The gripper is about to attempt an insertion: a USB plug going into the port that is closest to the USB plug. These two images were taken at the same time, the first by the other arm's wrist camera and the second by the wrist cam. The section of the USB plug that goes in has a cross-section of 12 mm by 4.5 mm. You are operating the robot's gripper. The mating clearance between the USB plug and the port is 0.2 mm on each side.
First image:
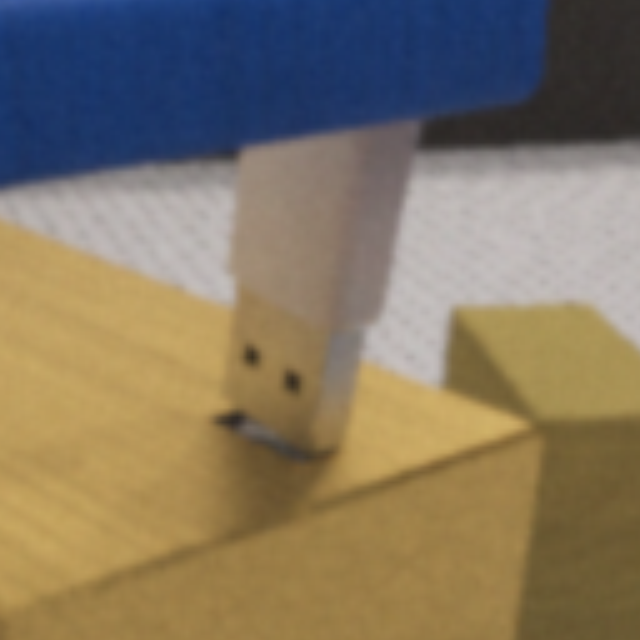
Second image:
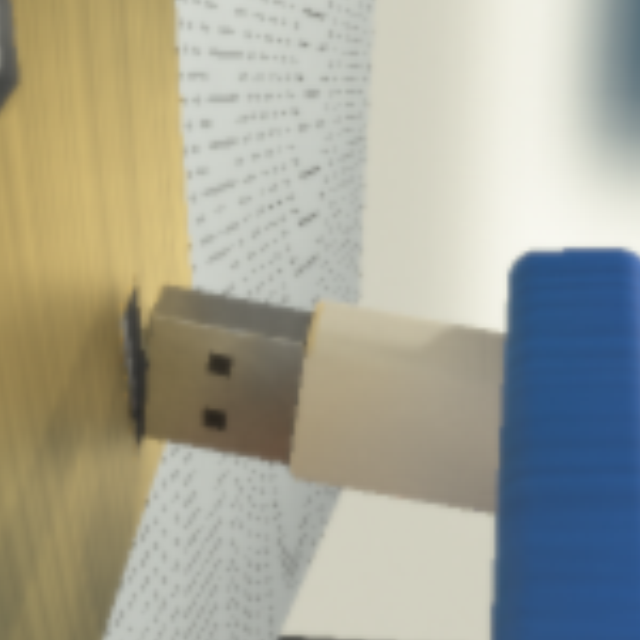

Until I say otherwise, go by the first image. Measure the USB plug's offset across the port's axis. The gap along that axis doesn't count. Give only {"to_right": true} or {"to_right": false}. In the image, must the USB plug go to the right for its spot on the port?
{"to_right": false}

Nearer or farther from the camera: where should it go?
nearer

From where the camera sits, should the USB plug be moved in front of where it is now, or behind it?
in front

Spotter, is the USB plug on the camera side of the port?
No

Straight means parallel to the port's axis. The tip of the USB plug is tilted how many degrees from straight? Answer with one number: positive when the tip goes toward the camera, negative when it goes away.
-6.2°

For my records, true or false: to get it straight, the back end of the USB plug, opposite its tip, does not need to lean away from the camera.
False

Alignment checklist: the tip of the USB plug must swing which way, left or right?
right

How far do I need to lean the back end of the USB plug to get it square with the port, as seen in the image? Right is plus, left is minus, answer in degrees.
-5.3°

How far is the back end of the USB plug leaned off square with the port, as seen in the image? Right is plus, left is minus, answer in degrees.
5.3°
